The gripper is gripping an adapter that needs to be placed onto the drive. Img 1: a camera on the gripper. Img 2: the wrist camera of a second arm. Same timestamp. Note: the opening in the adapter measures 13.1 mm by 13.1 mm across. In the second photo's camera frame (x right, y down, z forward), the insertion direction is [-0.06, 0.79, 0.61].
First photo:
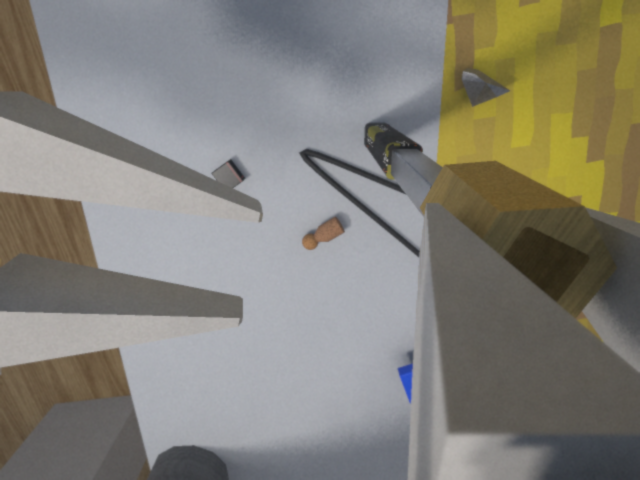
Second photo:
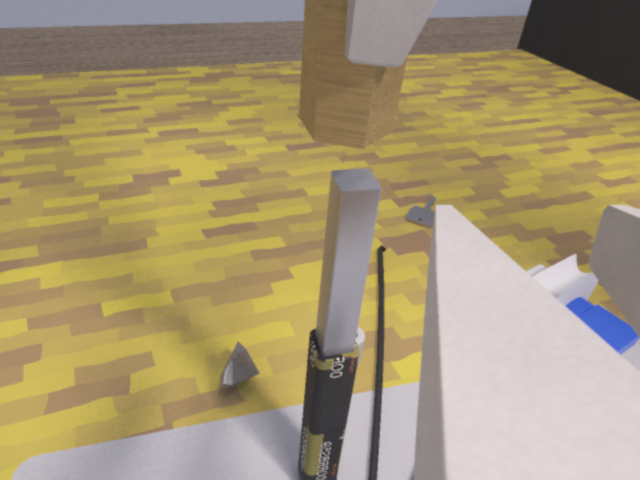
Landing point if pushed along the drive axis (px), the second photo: x=339, y=180
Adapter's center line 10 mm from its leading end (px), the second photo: x=349, y=91
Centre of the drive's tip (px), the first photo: x=448, y=204
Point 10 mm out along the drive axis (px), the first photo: x=457, y=213
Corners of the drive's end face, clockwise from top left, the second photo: x=330, y=170, x=369, y=168, x=382, y=188, x=341, y=191
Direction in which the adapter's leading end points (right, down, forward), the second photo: [-0.07, 0.74, 0.67]
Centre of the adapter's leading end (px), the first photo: x=468, y=203
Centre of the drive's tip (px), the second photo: x=355, y=179
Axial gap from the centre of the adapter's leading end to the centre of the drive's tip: 17.6 mm
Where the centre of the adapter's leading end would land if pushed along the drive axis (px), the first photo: x=449, y=188
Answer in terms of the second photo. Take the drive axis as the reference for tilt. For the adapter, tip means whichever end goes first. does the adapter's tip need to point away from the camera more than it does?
no
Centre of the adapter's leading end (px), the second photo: x=345, y=125
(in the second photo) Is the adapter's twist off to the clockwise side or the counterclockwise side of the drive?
clockwise
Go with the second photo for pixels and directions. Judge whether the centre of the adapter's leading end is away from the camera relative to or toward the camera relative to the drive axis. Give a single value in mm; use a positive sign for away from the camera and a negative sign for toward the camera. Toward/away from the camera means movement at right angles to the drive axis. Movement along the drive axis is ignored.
-2.0
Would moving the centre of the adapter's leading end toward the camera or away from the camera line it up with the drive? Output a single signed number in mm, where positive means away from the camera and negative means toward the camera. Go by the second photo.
2.0
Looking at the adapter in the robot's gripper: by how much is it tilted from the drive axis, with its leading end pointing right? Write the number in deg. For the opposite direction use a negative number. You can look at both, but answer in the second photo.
-1
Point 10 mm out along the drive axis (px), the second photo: x=359, y=149
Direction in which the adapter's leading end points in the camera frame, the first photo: [0.08, -0.35, 0.93]
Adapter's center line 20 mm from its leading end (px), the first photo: x=491, y=227
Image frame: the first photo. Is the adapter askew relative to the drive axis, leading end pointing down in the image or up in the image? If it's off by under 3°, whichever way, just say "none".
none
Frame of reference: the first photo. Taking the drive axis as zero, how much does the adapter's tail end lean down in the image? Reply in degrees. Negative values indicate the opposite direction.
-1
